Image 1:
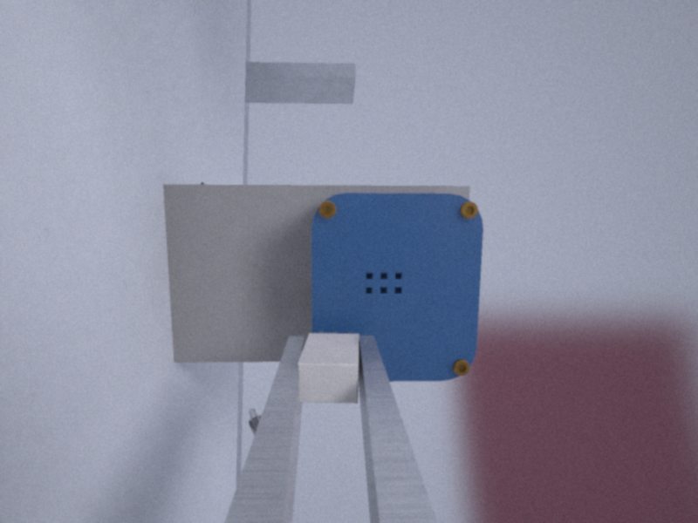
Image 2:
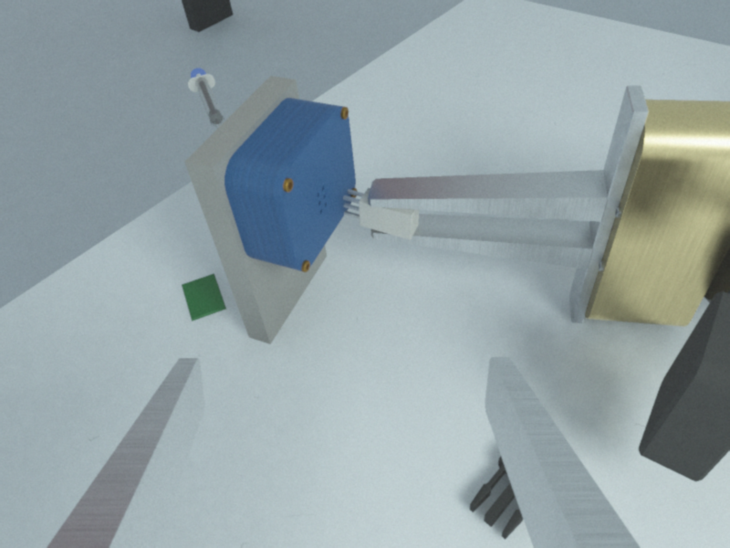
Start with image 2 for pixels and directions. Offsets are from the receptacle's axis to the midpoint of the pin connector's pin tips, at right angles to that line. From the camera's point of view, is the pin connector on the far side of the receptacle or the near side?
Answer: The far side
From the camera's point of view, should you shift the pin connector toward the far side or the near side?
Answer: The near side
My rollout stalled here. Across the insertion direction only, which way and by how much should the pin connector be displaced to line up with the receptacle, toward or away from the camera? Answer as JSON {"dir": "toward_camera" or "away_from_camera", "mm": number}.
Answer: {"dir": "toward_camera", "mm": 26}
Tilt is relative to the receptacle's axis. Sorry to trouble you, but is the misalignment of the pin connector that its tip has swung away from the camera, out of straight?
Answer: No
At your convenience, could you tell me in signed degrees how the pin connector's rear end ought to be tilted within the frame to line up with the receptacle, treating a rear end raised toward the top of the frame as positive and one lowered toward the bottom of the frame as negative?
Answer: +2.9°
